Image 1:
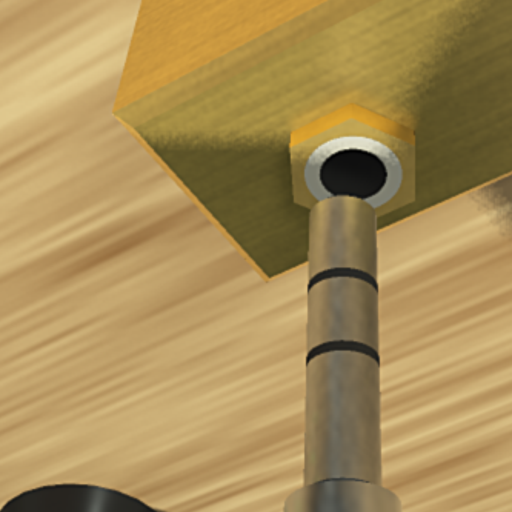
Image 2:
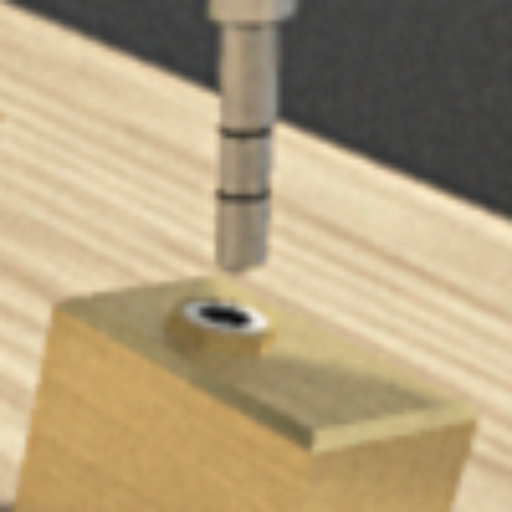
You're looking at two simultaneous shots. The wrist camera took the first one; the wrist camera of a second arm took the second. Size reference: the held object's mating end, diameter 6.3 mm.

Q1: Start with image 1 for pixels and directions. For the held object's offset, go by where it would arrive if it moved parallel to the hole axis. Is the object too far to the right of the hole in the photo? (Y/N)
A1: N
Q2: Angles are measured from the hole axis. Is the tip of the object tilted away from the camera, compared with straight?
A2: No
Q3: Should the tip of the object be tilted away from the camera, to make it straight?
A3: Yes
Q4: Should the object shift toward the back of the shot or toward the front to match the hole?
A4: Toward the back
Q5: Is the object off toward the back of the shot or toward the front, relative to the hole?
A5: Toward the front
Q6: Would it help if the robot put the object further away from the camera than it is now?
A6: Yes
